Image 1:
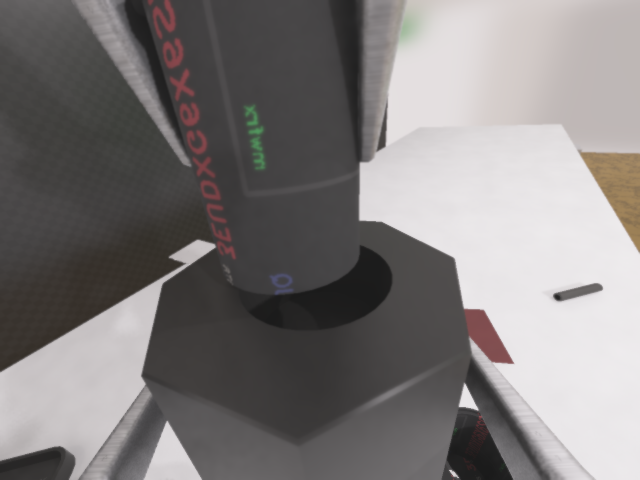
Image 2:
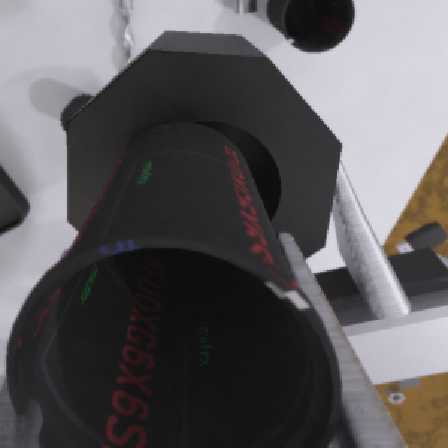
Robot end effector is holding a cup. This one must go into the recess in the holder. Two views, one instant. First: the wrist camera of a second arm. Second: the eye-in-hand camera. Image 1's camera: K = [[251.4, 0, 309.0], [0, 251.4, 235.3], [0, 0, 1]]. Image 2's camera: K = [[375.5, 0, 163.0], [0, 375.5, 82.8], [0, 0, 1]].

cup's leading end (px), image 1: (291, 253)
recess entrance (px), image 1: (314, 273)
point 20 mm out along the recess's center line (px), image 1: (305, 195)
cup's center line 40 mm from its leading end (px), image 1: (266, 73)
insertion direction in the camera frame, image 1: [0.11, 0.90, 0.42]
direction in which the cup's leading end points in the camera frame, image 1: [0.10, 0.91, 0.40]
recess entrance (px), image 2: (208, 189)
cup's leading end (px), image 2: (182, 188)
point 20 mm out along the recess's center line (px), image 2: (211, 236)
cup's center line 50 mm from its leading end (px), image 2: (168, 378)
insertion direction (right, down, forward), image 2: [0.08, -0.22, 0.97]
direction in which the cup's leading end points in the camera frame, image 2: [0.09, -0.19, 0.98]
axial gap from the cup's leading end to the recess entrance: 3.9 mm
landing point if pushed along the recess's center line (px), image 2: (183, 180)
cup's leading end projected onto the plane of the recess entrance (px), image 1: (293, 266)

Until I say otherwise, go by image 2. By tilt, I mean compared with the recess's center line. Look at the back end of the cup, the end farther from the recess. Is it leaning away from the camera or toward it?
Toward it

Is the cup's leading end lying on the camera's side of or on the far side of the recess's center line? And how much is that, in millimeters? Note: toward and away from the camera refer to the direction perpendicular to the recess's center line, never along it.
camera's side, 2.2 mm

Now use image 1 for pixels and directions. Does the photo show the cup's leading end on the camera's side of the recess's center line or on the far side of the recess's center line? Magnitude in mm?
far side, 4.7 mm

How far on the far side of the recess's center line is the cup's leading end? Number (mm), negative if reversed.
4.7
